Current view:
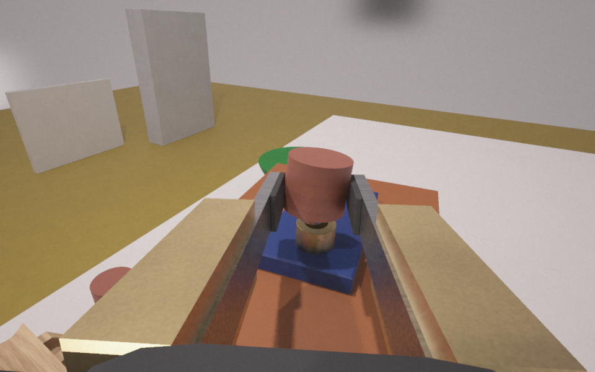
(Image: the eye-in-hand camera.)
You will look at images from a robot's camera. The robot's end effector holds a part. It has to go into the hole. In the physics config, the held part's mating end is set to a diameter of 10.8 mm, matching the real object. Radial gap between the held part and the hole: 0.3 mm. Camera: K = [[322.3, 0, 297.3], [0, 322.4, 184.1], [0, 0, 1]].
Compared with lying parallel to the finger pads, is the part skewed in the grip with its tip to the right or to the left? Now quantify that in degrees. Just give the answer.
left, 6°

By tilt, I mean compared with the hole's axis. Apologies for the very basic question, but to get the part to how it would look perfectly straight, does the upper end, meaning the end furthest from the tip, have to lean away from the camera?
No

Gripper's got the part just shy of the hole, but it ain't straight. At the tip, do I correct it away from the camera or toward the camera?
Away

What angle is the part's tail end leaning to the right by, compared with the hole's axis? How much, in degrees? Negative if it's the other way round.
5

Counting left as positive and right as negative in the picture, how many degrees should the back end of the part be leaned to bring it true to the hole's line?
5°

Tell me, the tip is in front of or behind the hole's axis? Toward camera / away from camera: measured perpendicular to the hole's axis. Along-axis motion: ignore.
in front

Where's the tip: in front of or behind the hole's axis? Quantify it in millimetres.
in front, 4.8 mm

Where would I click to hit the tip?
[311, 219]

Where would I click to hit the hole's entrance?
[316, 222]

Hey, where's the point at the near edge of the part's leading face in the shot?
[311, 224]

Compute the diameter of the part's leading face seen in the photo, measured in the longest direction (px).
22 px

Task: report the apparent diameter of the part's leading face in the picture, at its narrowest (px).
10 px

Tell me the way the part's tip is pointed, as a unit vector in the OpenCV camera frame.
[-0.12, 0.92, 0.38]

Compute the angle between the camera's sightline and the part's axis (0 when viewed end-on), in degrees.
62°

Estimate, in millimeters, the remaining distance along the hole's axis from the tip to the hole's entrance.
4.7 mm

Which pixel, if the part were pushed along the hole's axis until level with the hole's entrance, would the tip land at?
[310, 227]

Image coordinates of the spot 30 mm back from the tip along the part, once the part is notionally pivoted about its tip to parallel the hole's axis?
[315, 159]

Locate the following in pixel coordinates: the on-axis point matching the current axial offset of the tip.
[316, 214]
